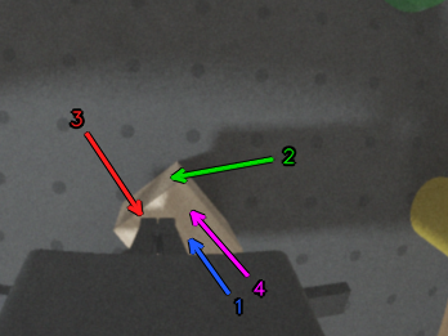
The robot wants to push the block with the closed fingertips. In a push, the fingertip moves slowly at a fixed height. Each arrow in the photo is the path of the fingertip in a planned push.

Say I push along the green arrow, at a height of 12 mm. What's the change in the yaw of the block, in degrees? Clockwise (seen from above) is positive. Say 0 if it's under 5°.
-39
